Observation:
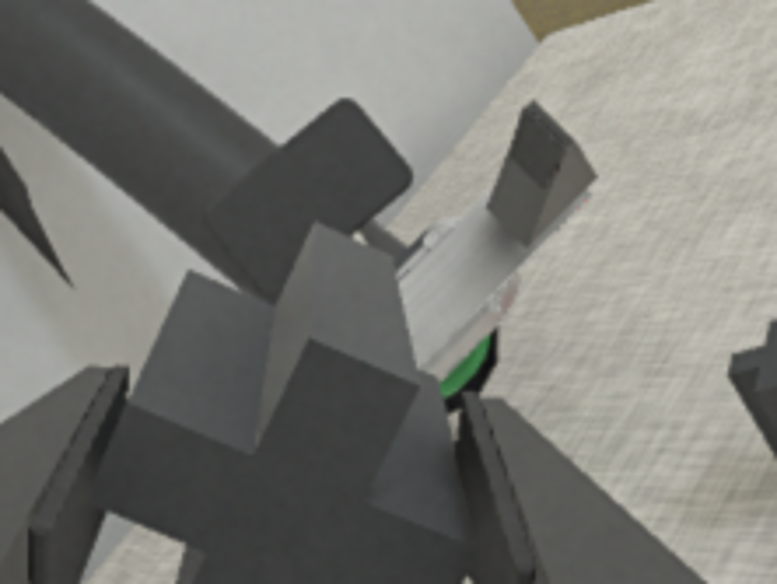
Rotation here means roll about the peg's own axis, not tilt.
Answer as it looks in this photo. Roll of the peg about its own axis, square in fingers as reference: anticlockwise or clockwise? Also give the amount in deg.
Clockwise, 20 degrees
